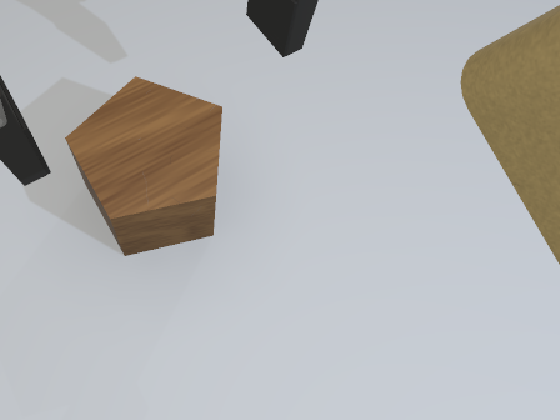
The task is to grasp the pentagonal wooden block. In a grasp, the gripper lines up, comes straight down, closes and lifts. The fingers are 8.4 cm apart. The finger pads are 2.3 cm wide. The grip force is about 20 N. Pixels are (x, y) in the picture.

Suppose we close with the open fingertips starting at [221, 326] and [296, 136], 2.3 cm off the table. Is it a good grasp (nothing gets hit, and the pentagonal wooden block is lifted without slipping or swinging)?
No.
